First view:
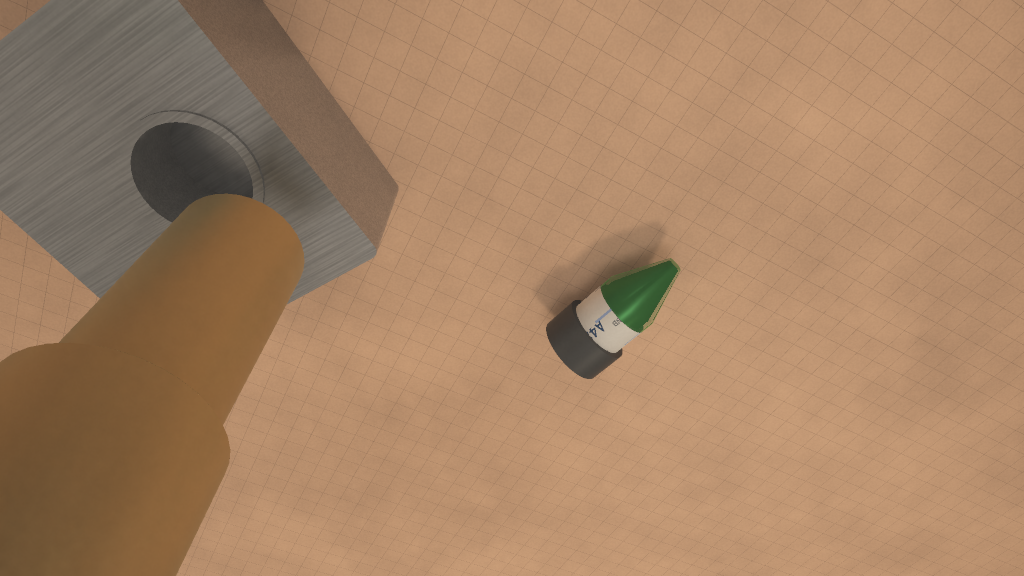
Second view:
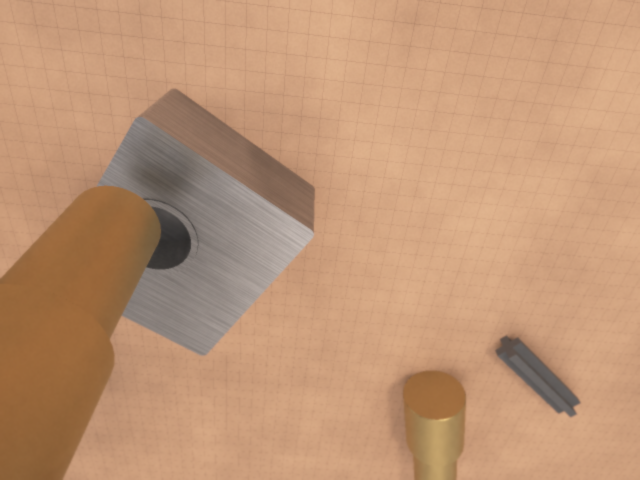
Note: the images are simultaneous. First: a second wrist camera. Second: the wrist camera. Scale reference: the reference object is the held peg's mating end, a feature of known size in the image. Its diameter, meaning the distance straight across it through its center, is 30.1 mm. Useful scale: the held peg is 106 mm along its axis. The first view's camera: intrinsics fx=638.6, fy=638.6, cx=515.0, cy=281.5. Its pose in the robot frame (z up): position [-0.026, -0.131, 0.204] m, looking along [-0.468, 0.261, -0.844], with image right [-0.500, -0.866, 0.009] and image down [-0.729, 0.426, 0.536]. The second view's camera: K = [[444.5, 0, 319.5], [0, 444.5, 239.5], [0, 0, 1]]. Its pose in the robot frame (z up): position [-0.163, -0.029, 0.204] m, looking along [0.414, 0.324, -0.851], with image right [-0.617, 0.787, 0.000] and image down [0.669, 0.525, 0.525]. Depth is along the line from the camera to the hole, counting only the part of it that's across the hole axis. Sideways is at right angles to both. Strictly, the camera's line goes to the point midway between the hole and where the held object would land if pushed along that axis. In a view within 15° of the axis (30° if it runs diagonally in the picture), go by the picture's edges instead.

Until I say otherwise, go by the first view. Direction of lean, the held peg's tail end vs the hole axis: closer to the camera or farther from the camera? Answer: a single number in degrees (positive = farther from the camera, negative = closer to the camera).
+2
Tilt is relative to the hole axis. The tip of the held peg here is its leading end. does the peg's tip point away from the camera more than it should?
no
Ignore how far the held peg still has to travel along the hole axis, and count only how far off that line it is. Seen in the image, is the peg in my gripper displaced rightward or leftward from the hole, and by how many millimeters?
Rightward, 19.2 mm
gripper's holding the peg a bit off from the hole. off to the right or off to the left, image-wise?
to the right
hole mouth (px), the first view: (192, 179)
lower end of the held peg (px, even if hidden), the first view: (243, 246)
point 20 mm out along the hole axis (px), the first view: (157, 213)
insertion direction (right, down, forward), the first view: [-0.01, -0.54, 0.84]
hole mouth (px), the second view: (153, 239)
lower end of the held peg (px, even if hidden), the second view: (118, 222)
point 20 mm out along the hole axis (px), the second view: (136, 266)
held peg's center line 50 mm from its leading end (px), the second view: (50, 319)
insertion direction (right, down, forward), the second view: [0.00, -0.53, 0.85]
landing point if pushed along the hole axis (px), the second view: (141, 193)
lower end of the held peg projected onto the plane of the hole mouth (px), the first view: (273, 204)
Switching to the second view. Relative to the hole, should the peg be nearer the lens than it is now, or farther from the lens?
Farther
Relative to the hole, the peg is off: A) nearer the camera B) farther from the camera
A
